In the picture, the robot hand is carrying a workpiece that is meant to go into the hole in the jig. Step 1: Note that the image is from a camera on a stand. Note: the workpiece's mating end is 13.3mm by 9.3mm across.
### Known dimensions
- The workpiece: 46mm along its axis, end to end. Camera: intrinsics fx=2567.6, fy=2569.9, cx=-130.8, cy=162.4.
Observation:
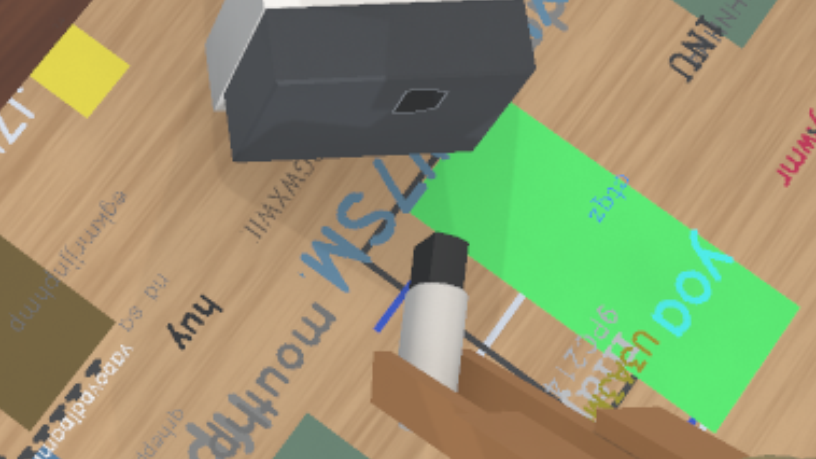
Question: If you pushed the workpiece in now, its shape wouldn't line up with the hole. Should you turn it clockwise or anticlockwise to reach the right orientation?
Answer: Turn it anticlockwise.
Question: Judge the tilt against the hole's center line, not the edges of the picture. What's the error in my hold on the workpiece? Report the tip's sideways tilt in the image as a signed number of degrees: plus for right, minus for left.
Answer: 15°
